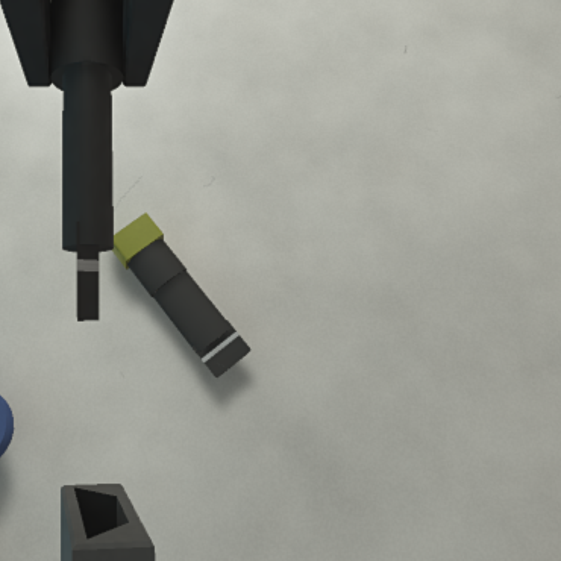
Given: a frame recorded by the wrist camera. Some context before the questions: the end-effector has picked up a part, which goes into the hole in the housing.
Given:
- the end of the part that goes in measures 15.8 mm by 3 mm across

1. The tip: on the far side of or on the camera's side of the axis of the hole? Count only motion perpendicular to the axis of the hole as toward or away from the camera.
far side

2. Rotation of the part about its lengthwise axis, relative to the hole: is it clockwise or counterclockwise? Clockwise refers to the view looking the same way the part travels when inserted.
clockwise

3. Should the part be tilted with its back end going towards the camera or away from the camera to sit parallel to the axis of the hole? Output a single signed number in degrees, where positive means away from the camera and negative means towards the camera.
0

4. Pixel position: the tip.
[88, 320]

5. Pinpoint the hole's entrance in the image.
[101, 509]

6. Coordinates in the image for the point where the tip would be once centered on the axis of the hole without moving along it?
[99, 322]

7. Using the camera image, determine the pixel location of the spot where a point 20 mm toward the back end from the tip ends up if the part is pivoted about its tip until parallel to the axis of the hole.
[87, 179]

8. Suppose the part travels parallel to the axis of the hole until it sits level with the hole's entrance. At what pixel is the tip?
[89, 474]
